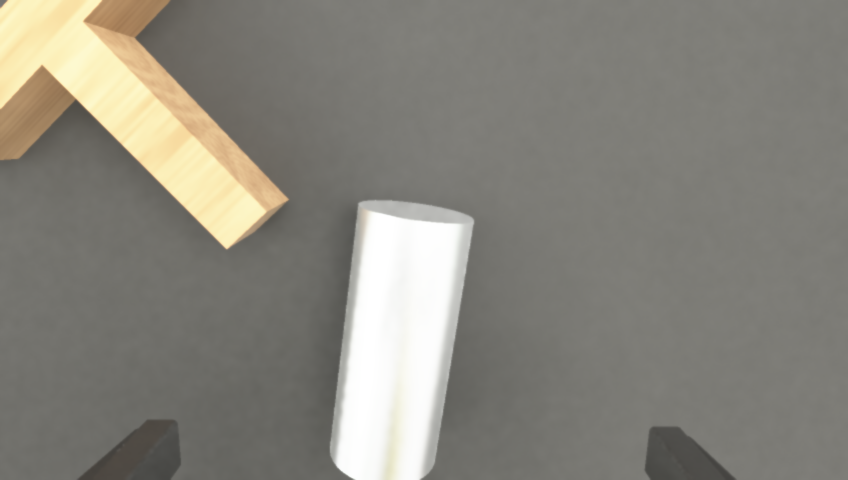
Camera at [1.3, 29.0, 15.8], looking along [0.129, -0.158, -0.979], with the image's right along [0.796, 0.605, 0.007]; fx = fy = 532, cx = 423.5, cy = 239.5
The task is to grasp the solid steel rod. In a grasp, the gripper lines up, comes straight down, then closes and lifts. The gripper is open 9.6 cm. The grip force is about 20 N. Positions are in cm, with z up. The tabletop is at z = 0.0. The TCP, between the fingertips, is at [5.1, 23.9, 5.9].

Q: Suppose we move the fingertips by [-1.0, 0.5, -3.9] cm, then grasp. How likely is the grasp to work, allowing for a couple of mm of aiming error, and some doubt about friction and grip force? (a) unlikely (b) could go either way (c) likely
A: b
